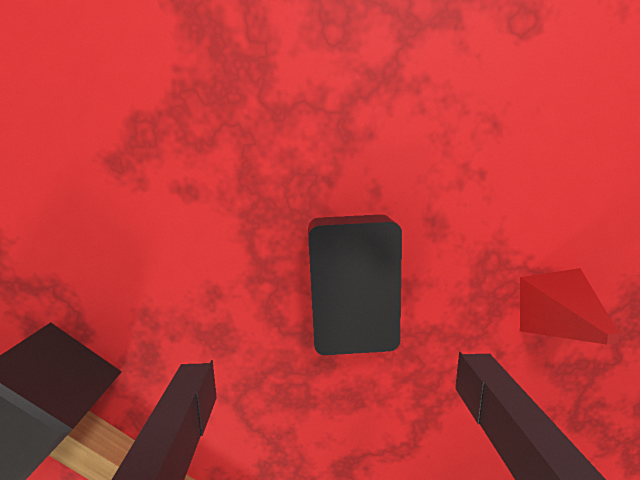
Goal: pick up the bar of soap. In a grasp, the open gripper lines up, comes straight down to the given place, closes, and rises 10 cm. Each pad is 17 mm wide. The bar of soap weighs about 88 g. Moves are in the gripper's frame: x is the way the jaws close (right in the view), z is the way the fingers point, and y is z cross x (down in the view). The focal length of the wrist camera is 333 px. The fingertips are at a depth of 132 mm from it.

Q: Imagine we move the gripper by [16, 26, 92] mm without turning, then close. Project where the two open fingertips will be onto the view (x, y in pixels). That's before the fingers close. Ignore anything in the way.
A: [277, 322] and [418, 318]

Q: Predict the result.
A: It's held firmly, and lifts cleanly.

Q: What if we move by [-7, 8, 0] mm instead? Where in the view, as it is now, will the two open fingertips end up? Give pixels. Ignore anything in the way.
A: [199, 398] and [438, 389]

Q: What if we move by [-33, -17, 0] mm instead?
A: [122, 342] and [377, 334]

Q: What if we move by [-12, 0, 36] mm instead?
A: [210, 332] and [402, 326]
